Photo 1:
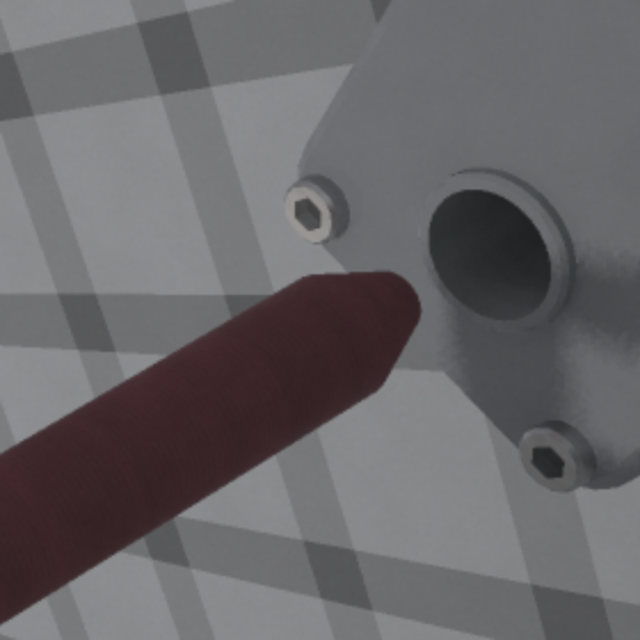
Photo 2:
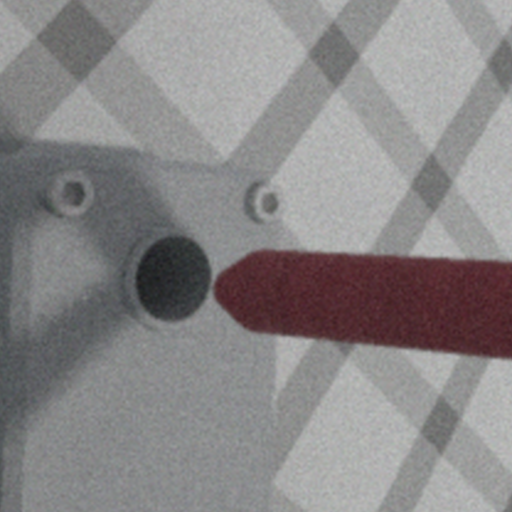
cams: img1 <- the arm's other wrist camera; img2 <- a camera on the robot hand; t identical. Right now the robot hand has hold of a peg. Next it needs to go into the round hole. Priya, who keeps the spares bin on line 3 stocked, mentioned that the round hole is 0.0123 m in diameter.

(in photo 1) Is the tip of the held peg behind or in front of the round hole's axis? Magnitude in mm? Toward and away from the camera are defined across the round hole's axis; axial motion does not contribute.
0.6 mm in front
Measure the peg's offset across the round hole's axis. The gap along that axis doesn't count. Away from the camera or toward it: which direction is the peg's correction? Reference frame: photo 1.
Away from the camera.
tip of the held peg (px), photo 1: (393,301)
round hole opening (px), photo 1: (487,255)
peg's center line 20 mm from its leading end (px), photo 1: (216,408)
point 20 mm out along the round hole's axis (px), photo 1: (318,358)
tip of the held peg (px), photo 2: (229,288)
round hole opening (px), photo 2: (174,278)
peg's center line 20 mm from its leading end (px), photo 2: (332,296)
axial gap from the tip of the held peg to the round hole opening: 11.1 mm
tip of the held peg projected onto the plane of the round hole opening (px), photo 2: (178,284)
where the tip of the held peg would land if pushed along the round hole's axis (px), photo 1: (486,245)
